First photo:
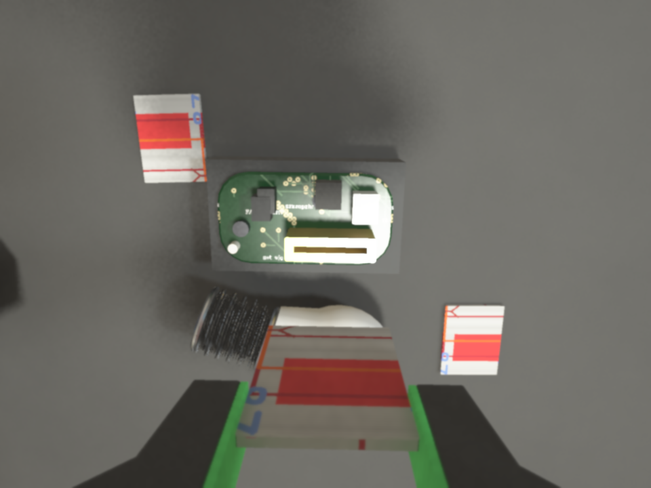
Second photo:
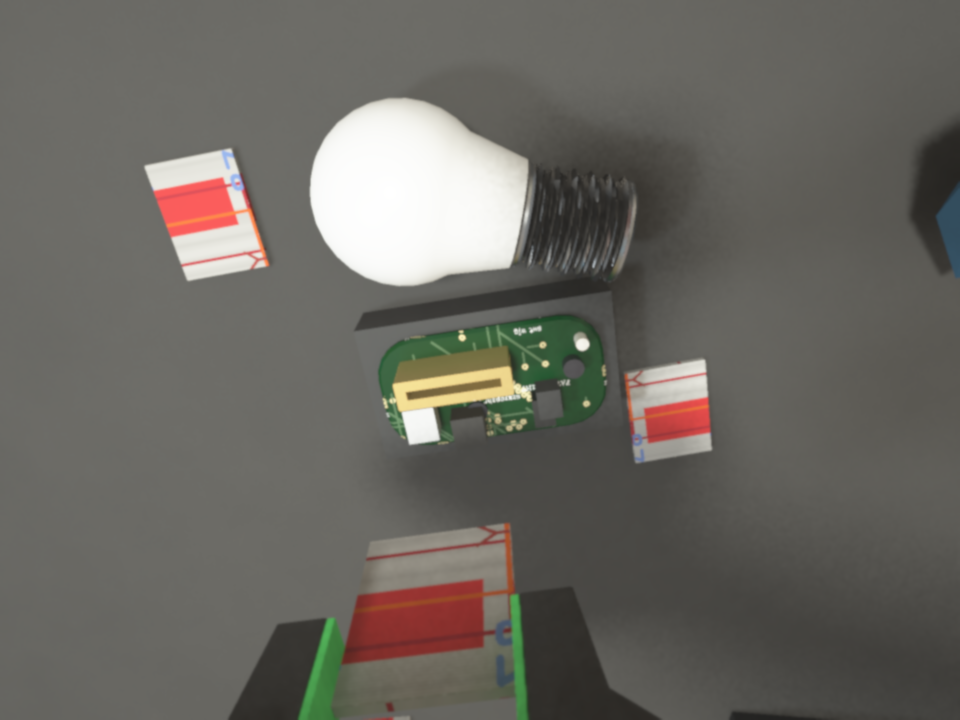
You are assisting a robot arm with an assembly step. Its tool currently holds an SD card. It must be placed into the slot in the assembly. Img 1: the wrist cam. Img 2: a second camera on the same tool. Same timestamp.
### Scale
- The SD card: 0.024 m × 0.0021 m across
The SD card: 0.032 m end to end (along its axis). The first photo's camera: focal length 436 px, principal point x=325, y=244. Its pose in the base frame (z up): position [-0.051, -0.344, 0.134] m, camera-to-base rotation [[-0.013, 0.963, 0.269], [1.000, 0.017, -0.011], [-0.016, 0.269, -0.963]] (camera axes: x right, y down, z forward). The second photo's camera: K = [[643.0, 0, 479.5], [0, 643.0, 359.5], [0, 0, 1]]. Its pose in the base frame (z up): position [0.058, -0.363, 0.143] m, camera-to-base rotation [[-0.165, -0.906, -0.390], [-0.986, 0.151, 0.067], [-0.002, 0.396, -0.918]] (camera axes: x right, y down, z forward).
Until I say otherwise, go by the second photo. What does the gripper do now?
It's lined up and straight, so push it straight in.
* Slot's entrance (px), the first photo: x=330, y=250
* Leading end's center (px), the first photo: x=329, y=330
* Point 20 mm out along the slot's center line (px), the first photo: x=330, y=270
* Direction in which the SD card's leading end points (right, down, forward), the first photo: [0.02, -0.27, 0.96]
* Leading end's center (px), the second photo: x=440, y=536
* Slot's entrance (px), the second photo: x=453, y=389
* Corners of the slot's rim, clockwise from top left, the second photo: x=405, y=392, x=500, y=377, x=502, y=386, x=407, y=400
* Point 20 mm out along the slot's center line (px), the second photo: x=450, y=428
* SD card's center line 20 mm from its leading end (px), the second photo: x=432, y=628
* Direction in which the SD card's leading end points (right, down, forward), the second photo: [0.00, -0.40, 0.92]
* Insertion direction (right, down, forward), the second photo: [0.00, -0.40, 0.92]
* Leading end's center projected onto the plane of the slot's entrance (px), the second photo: x=453, y=389
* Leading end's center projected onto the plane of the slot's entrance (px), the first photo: x=330, y=250
